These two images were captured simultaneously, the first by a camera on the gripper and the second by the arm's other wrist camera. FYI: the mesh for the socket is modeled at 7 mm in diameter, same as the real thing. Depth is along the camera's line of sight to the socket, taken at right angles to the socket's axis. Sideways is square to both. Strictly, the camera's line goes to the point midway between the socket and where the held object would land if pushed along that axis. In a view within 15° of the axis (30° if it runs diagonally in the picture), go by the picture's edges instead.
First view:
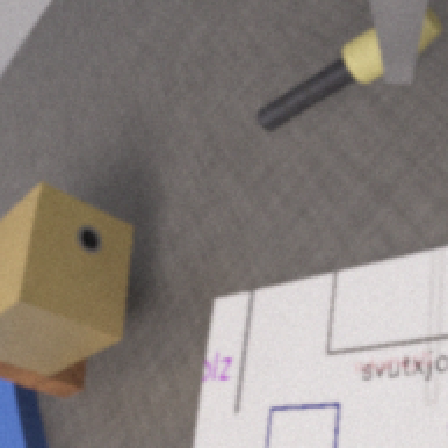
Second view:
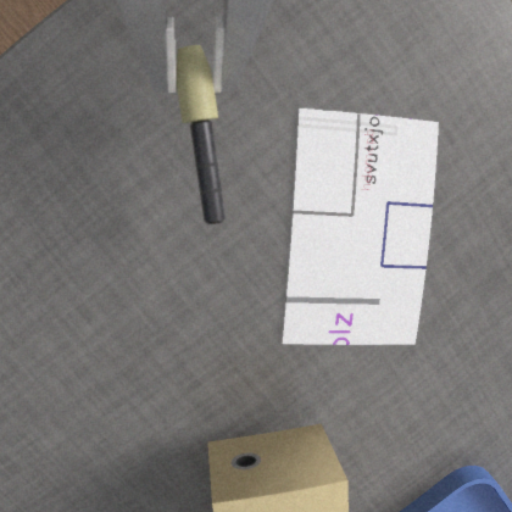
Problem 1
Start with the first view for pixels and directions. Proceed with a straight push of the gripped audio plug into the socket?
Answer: No. Shift the gripped audio plug 0.6 mm to the far side. Then guide it straight in.

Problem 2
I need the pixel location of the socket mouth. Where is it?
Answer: (89, 239)

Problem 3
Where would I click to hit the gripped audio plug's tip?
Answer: (263, 122)

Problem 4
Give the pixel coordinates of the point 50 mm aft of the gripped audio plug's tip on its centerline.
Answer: (428, 21)

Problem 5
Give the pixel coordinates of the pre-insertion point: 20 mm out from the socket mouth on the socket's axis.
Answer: (124, 215)

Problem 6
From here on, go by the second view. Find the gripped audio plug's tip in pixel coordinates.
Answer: (215, 222)

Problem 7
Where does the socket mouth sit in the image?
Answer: (246, 461)

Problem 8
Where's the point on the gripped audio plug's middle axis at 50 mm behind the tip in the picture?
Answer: (189, 52)

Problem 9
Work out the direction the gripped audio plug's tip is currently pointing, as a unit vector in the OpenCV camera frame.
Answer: [0.15, 0.97, 0.17]

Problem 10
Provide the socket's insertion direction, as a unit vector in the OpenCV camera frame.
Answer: [0.15, 0.97, 0.17]

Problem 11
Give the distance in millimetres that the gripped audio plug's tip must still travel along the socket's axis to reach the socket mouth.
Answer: 81.1 mm

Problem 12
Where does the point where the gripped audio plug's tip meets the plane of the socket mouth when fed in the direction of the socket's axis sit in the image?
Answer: (248, 461)

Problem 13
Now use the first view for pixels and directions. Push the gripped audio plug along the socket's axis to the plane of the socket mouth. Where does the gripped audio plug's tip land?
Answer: (88, 240)
